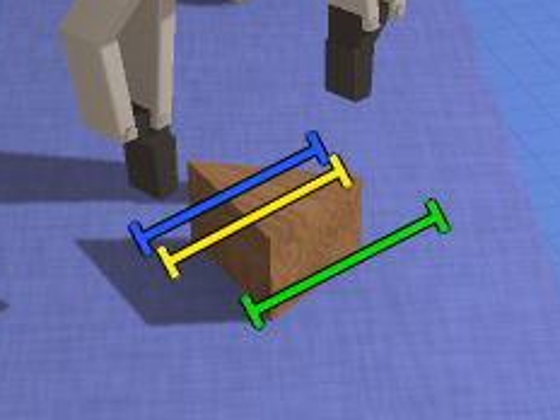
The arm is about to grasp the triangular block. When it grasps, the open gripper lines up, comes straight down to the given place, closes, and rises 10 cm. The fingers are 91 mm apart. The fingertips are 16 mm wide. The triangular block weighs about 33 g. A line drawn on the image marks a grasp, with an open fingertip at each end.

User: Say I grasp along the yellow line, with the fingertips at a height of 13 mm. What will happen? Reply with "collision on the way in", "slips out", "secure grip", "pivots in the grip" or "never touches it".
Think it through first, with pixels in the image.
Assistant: Open fingertips: [168, 262] and [340, 171]
Way in: clear.
The fingers overlap it by 21 mm from their tips.
Width at the pads: 25 mm
Once gripped, the pads press on it about 25° from head-on.
Weight: about 33 g
Center of mass: [273, 230], 17 mm horizontally from the middle of where it's gripped
The pads can hold that.
Answer: secure grip
